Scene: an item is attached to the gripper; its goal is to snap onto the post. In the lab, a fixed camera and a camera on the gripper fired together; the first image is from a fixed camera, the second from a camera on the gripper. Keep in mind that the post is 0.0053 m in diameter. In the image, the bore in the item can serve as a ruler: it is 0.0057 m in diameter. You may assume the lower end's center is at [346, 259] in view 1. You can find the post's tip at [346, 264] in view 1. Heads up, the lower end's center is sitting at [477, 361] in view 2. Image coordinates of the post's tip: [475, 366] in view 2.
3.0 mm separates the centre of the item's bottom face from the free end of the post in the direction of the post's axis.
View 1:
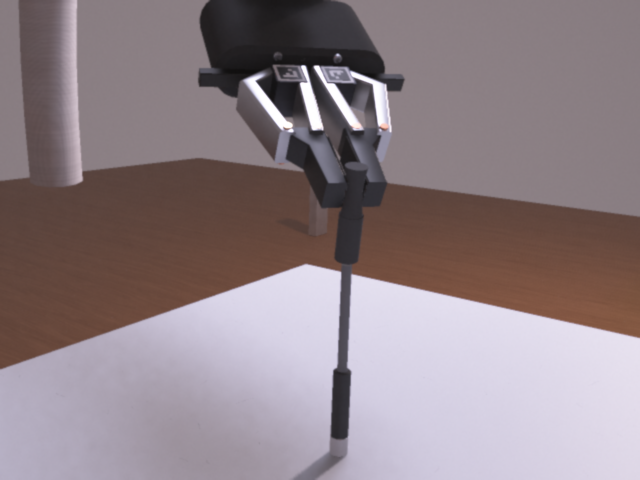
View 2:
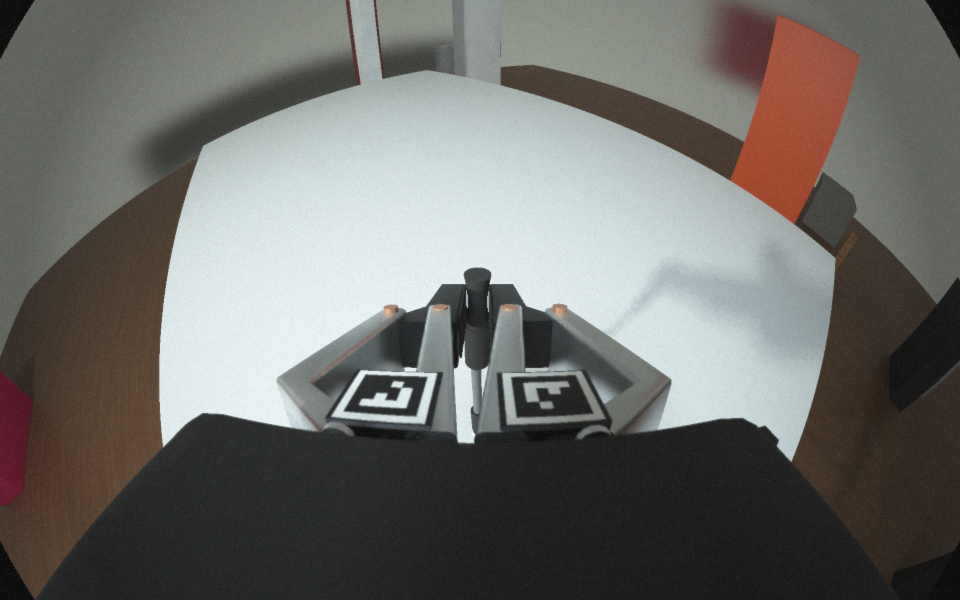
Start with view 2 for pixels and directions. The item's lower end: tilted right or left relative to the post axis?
Left
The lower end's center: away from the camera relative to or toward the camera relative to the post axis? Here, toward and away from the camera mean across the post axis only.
Away
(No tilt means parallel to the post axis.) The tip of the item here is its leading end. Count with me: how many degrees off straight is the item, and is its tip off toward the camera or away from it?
12.7 degrees, toward the camera.
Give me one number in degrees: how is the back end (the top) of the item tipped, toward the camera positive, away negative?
-12.7°
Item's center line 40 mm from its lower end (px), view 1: [354, 182]
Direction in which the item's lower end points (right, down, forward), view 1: [-0.08, 0.89, 0.44]
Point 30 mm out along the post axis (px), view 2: [474, 329]
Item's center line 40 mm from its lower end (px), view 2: [477, 291]
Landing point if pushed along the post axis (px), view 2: [477, 364]
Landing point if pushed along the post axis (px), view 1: [346, 265]
